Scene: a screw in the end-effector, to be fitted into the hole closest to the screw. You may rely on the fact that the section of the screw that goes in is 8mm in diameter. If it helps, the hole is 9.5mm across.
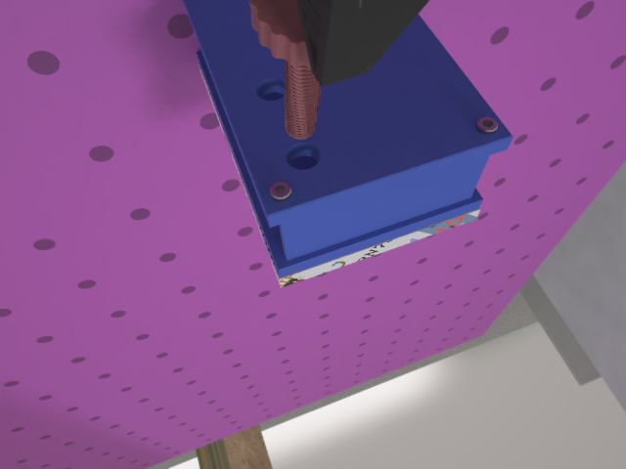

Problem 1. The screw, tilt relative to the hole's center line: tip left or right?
left
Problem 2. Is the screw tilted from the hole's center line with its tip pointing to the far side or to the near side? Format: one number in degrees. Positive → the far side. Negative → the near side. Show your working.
If it were straight, the screw would be seen about 43° from end-on
It's seen about 24° from end-on
Its back end leans 43 - 24 = 19° to the near side, so its tip points to the far side
So: 19
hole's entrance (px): (302, 156)
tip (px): (300, 125)
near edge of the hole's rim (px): (303, 169)
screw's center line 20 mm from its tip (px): (303, 87)
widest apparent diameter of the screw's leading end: 30 px
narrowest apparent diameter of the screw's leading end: 28 px
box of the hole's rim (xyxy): [285, 142, 320, 169]
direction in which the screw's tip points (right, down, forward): [-0.06, 0.20, 0.98]
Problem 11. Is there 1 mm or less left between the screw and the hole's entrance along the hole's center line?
no
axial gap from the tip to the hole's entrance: 11.0 mm
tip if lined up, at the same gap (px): (301, 128)
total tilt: 19°
